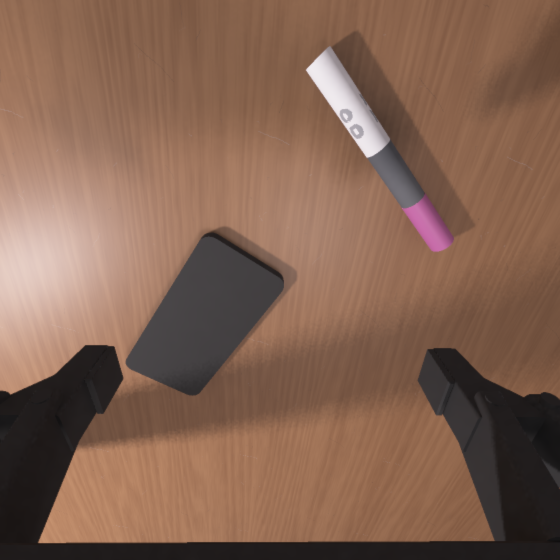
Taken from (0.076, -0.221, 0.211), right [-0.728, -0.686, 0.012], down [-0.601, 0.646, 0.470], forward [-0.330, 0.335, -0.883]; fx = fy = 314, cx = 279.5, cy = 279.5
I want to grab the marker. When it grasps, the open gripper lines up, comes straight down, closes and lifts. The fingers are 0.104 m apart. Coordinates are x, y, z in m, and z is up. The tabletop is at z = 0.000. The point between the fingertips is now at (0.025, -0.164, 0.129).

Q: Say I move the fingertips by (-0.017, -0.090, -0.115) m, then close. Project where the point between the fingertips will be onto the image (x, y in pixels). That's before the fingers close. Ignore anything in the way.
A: (399, 155)

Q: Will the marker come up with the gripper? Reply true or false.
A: false
